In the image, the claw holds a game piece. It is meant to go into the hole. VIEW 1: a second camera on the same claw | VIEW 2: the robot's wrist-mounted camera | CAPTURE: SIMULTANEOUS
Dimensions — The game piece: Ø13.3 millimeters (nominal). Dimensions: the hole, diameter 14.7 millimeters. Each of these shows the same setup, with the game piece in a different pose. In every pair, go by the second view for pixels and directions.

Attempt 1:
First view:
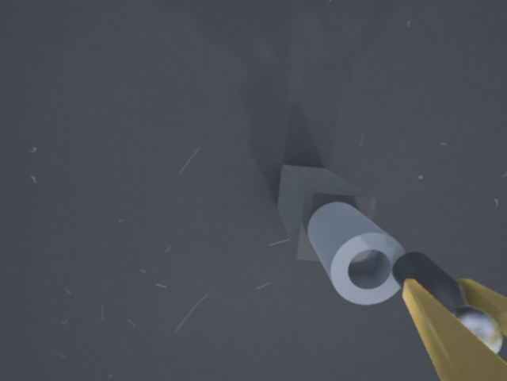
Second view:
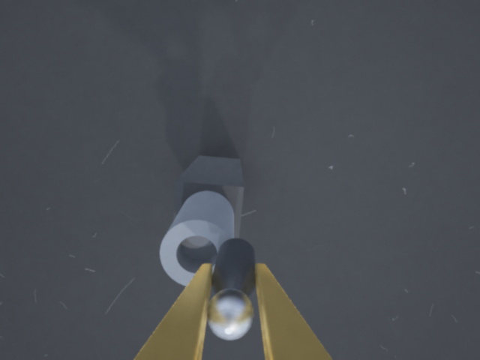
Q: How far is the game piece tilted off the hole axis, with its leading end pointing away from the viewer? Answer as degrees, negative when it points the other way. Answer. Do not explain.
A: -2
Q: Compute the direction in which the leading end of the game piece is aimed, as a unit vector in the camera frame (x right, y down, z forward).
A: [0.04, -0.25, 0.97]
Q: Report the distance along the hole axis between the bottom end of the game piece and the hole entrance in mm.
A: 0.6 mm

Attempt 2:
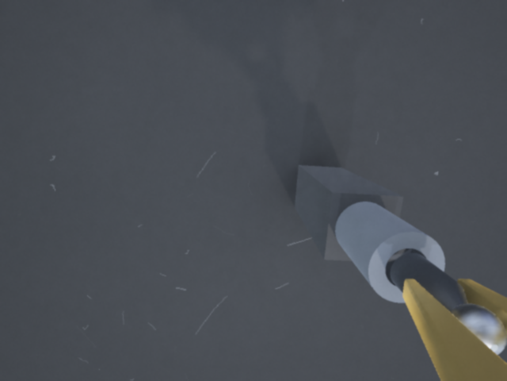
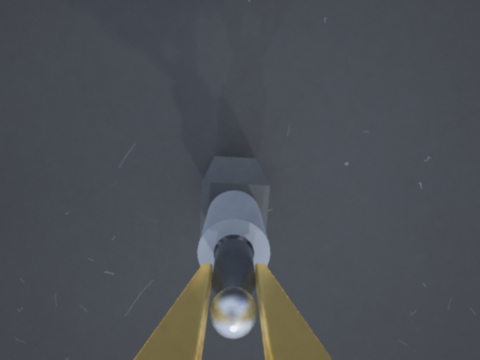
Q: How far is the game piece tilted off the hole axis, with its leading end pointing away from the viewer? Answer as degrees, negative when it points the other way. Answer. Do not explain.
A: 0
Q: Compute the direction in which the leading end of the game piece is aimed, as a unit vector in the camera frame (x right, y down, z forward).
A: [-0.02, -0.22, 0.98]
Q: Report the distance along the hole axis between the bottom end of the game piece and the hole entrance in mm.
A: 1.6 mm

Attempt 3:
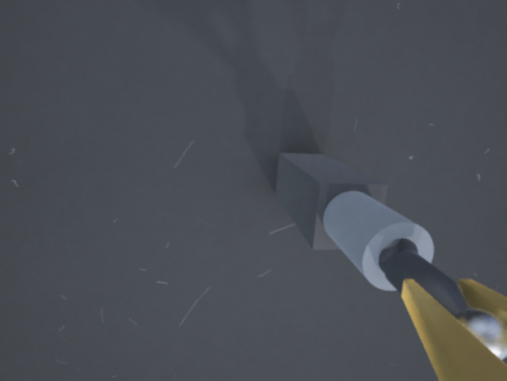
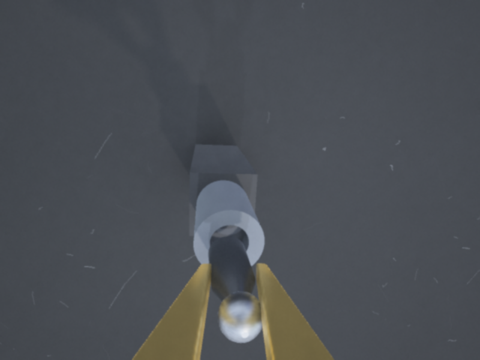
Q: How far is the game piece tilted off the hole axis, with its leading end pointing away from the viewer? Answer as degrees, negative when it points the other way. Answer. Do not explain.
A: -3
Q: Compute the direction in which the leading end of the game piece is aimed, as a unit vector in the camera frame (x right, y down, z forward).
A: [-0.17, -0.31, 0.94]
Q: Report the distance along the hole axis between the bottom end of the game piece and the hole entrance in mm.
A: 4.5 mm
